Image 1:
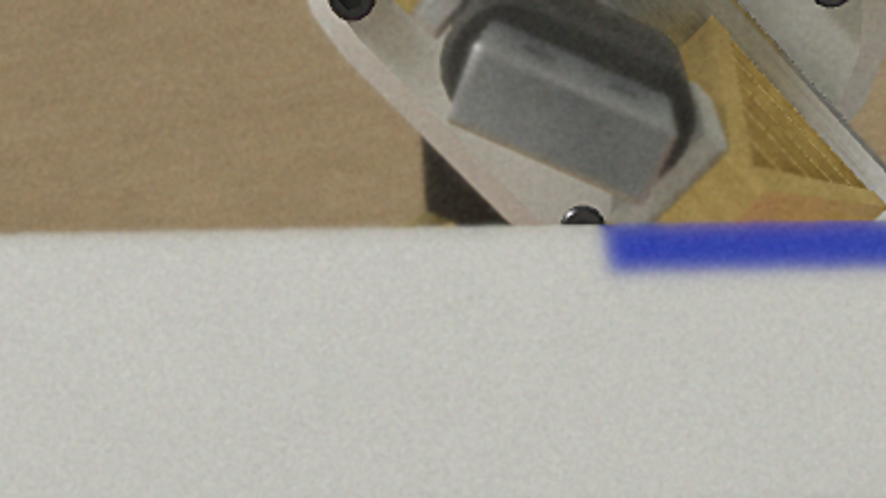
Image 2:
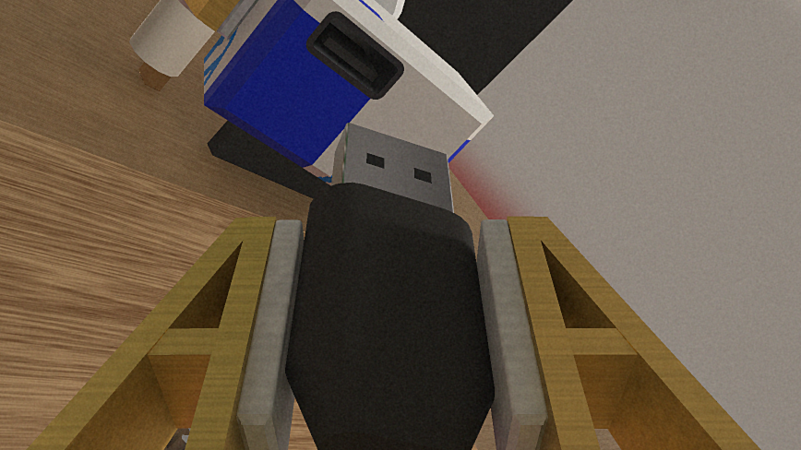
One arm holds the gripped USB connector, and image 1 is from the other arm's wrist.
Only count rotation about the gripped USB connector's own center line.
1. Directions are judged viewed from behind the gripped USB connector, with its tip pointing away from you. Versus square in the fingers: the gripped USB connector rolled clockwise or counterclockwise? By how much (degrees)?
21 degrees clockwise

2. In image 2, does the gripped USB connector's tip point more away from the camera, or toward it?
Away
